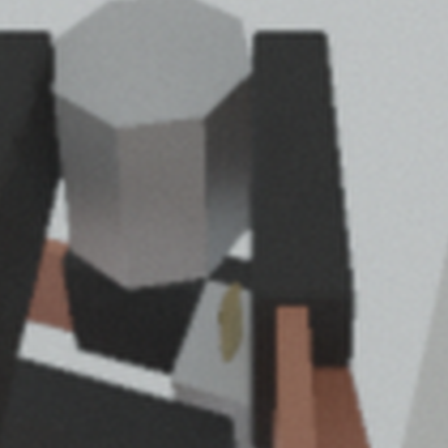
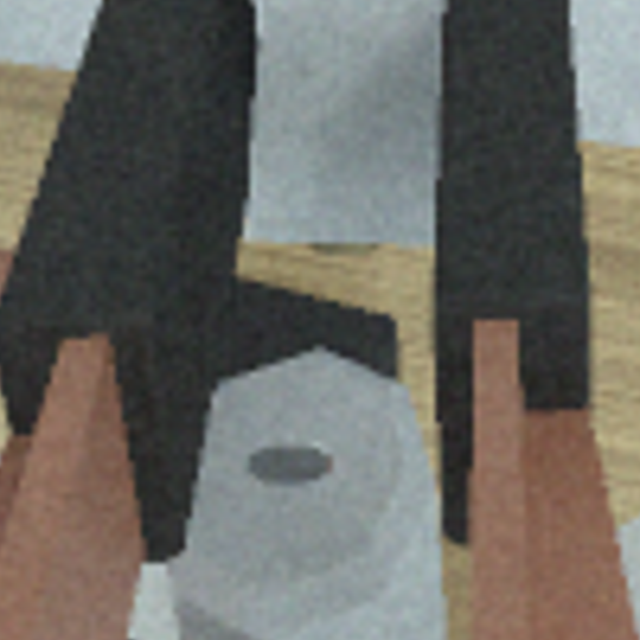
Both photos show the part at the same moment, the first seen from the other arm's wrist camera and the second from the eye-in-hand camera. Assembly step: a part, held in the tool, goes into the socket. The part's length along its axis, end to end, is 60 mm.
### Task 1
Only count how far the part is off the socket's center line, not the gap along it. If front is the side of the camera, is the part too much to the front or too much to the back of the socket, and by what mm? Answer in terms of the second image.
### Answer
Too much to the back, 6.0 mm.

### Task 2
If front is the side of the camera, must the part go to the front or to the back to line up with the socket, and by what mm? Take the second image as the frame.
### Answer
To the front, 6.0 mm.

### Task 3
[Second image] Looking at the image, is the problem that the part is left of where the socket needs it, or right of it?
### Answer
It's right of it.

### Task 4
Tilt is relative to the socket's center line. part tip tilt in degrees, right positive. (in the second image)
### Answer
-6
